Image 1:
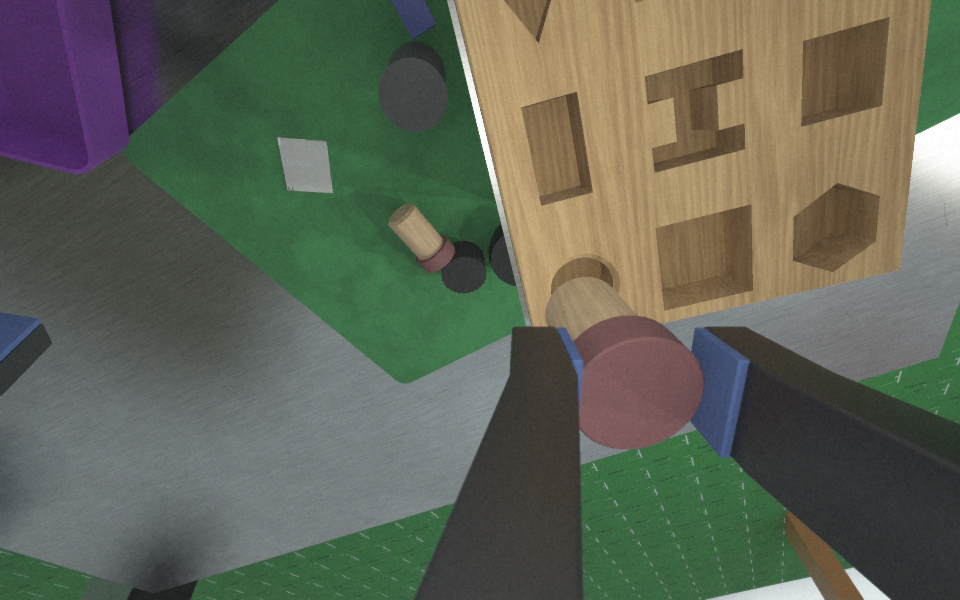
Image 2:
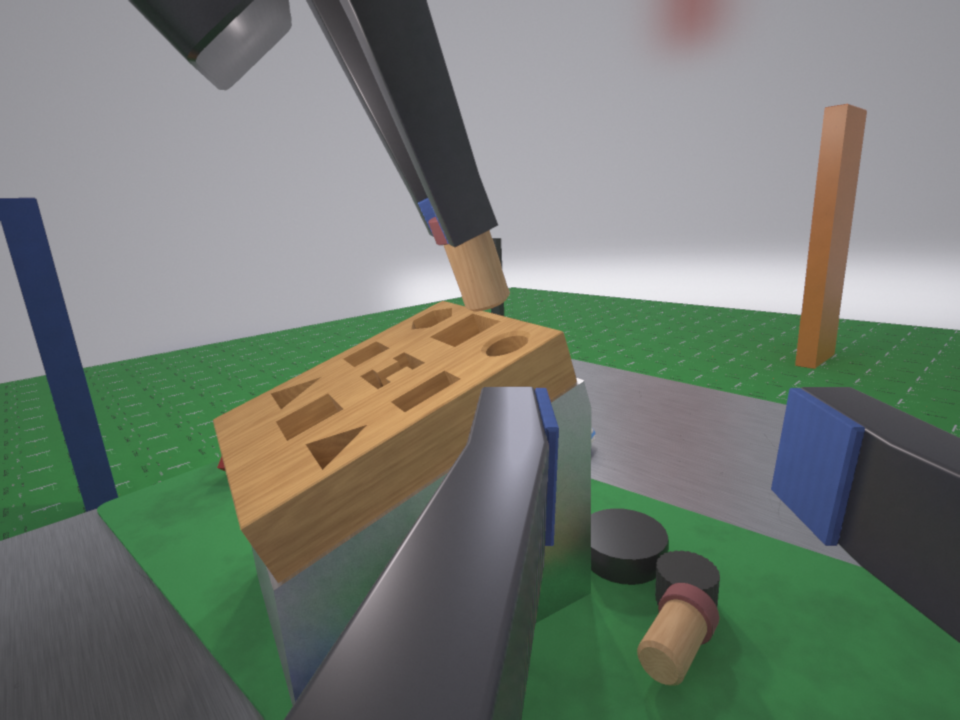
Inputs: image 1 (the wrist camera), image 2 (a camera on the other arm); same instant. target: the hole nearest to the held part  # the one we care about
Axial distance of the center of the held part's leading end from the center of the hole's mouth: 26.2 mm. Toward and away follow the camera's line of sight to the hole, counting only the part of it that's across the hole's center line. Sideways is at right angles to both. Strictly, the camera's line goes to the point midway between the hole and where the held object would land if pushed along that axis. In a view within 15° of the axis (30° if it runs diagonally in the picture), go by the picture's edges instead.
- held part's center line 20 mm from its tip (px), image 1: (600, 339)
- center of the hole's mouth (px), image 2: (505, 343)
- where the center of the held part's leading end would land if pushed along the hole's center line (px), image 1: (564, 281)
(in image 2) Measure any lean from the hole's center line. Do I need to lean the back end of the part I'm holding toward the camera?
Yes.
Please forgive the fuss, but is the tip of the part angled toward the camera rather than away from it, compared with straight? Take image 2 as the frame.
Yes
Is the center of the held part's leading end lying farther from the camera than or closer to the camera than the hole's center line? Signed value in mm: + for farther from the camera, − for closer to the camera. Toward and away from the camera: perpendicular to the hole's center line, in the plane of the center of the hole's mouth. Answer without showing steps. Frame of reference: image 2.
-7.5
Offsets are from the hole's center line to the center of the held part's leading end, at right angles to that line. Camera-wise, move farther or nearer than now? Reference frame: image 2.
Farther
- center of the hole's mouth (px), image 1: (583, 289)
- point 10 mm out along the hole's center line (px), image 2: (500, 326)
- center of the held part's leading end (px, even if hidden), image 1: (580, 309)
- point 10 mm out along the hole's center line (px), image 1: (589, 299)
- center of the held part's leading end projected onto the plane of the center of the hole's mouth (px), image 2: (504, 349)
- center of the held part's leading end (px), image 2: (488, 303)
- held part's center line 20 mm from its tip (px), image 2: (475, 264)
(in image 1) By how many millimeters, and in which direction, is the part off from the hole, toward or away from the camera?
6.5 mm toward the camera
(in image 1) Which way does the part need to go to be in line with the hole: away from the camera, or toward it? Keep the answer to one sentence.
It needs to go away from the camera.
